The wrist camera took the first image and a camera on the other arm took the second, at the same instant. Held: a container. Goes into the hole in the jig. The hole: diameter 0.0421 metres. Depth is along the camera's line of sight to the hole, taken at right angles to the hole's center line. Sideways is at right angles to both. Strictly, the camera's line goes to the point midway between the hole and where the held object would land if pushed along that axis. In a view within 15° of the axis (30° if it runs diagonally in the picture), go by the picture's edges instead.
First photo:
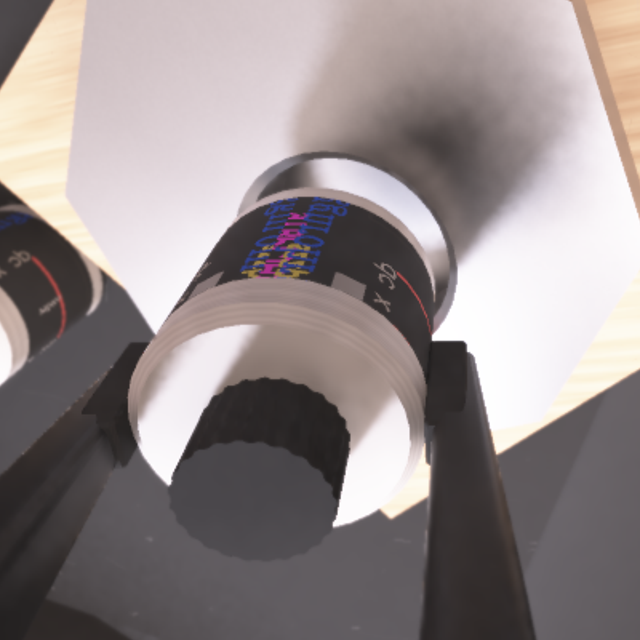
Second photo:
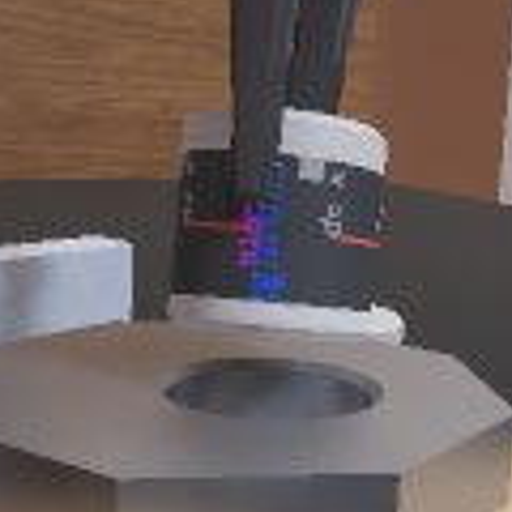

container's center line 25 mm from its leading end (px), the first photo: x=300, y=364
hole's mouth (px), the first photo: x=343, y=263
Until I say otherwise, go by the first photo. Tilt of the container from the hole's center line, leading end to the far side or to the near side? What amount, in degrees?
7.5° to the far side
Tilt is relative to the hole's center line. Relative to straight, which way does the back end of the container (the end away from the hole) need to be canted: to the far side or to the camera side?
Far side
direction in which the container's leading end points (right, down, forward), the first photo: [-0.02, -0.49, 0.87]
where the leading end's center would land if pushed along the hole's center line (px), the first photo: x=346, y=259
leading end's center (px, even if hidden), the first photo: x=326, y=285
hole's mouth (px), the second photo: x=271, y=386
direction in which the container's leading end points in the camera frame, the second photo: [-0.09, 0.99, 0.06]
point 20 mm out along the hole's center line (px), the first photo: x=303, y=315
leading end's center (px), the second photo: x=269, y=334
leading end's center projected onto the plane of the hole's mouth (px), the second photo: x=267, y=384
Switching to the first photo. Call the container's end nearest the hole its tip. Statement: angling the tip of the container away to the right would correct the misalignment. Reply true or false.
true
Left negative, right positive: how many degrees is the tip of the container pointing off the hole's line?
-9.6°
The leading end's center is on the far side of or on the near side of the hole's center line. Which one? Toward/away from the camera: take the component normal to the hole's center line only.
near side
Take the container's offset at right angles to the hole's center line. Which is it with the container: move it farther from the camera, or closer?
Move it farther from the camera, 1 mm.
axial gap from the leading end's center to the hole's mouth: 11 mm
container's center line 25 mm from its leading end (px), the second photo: x=280, y=209
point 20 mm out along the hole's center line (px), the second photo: x=275, y=289
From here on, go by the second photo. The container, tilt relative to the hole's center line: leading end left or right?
left
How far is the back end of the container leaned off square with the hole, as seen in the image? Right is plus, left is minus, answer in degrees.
2.7°
